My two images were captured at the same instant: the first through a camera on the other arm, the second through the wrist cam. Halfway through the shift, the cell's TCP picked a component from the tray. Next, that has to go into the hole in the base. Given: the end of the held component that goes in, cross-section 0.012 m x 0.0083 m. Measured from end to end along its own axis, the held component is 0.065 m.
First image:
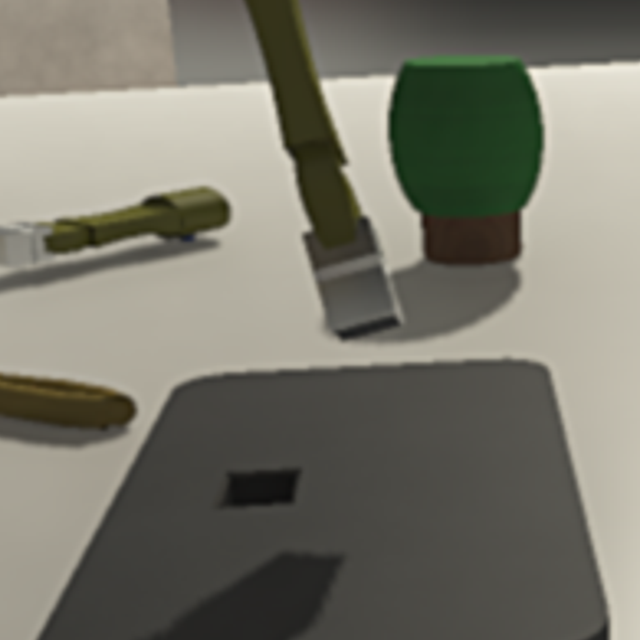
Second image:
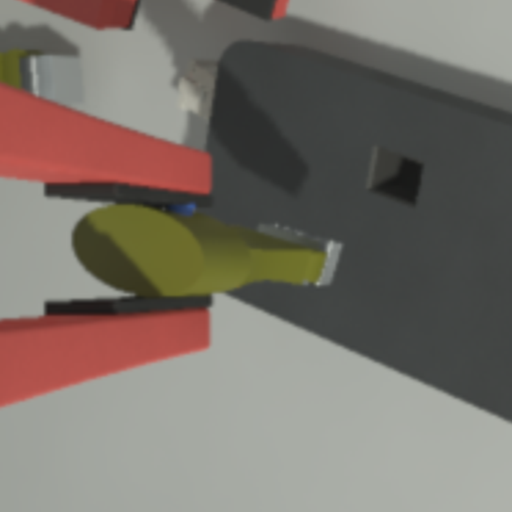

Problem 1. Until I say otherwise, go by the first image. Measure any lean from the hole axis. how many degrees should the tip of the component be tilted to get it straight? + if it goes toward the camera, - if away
-23°
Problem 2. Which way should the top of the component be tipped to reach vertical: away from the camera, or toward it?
toward
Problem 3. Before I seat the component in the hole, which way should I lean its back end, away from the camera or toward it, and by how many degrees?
Toward the camera, by 23 degrees.
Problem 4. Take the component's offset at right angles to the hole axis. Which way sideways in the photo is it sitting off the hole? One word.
right
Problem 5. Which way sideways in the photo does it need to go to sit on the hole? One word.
left
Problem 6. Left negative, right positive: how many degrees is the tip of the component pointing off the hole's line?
11°
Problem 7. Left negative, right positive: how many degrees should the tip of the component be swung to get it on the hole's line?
-11°
